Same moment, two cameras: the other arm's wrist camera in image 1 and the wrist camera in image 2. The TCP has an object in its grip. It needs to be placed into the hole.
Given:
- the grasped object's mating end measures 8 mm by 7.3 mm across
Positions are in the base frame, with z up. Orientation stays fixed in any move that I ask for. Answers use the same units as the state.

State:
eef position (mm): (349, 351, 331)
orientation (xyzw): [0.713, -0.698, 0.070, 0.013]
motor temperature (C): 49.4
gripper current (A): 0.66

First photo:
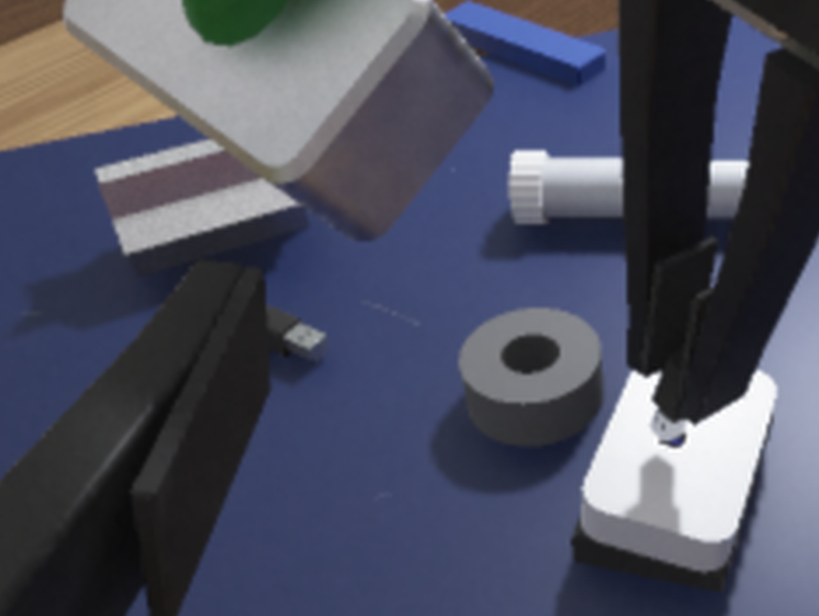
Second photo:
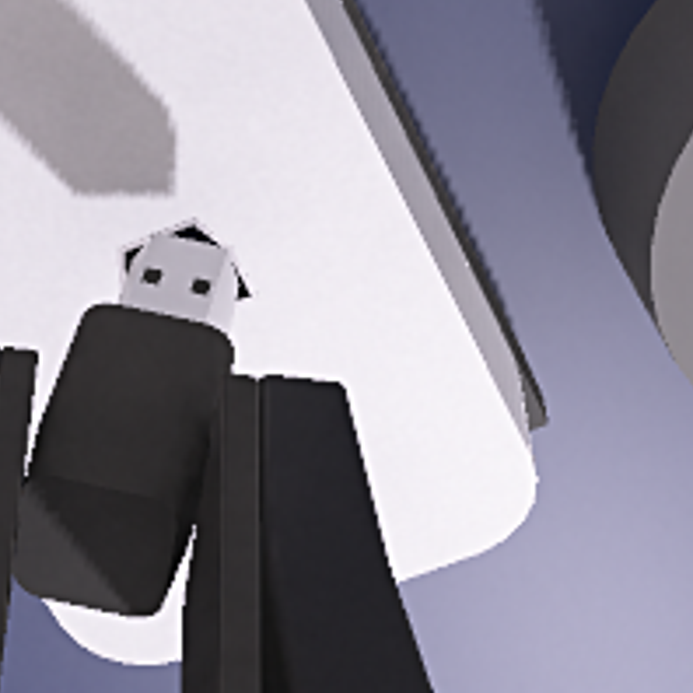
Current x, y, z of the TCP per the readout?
(349, 351, 331)
